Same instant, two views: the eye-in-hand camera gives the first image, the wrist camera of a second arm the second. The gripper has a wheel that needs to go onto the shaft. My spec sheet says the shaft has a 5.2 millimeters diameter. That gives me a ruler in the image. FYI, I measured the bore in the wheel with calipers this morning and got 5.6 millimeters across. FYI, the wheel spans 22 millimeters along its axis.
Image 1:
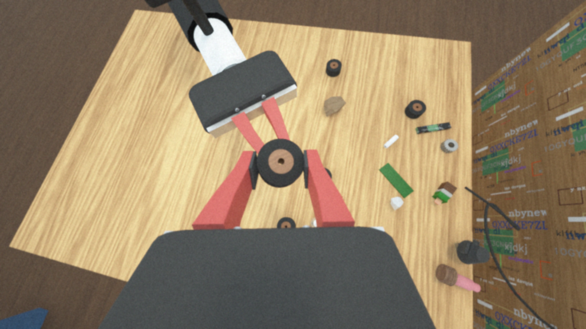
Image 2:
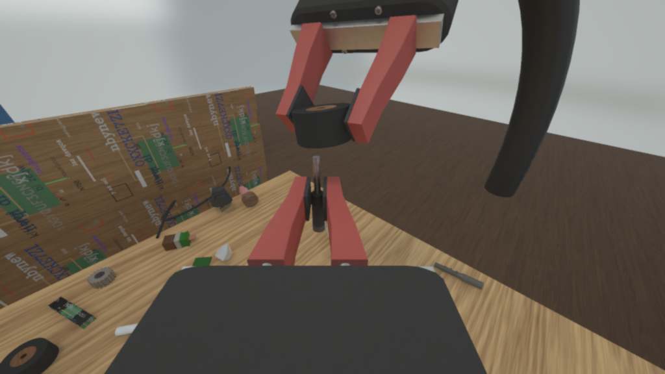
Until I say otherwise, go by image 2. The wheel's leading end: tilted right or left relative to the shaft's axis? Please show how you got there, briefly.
Leading end at x=325, y=140
20 mm back along its center line: x=321, y=110
If it were straight, that would be at x=325, y=110
The difference has a component of 3.4 px left
At about 1.5 px/mm, that's 3.4 / 1.5 = 2.3 mm
Its tail end leans asin(2.3 / 20) = 7° that way, so its leading end points right
=> Right

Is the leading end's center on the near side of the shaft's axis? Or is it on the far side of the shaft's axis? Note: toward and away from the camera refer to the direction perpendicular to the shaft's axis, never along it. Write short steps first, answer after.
Image 2: leading end at x=325, y=140, shaft at x=316, y=157
Image 1: leading end at x=279, y=166, shaft at x=283, y=161
Let g be the gap along the axis, d the offset away from image 2's camera, and s the offset to the right in image 2
s ≈ 6.8 mm
In image 2 it looks 11.6 mm out along the axis: 0.93 g + 0.37 d - 0.01 s = 11.6
In image 1 it looks -3.8 mm out along the axis: 0.23 g - 0.92 d - 0.31 s = -3.8
Solving: g = 10.7 mm, d = 4.5 mm
=> Far side
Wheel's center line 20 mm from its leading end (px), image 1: x=281, y=161
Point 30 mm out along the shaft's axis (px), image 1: x=282, y=153
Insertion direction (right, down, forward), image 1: [0.01, 0.20, 0.98]
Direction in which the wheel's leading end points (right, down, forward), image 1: [-0.12, 0.20, 0.97]
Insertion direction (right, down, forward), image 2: [0.00, 0.87, 0.50]
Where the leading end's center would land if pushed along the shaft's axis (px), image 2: x=325, y=154
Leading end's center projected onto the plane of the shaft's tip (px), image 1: x=280, y=168

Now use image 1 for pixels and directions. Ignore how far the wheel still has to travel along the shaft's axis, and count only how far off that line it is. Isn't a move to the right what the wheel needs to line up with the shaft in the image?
Yes

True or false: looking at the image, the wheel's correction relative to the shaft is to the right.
True
